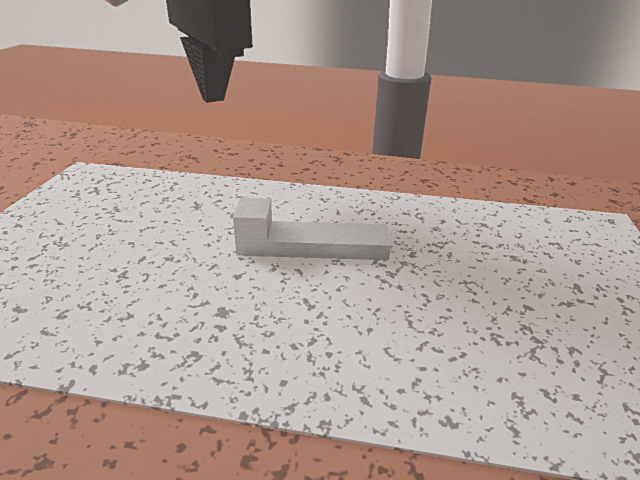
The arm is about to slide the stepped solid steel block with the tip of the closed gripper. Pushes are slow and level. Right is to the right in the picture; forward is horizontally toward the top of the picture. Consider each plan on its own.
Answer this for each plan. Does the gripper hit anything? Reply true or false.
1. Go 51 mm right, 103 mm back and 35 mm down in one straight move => false
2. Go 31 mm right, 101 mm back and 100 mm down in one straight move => true
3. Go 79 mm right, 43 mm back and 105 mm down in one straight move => true
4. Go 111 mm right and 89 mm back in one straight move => false
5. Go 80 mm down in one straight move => false
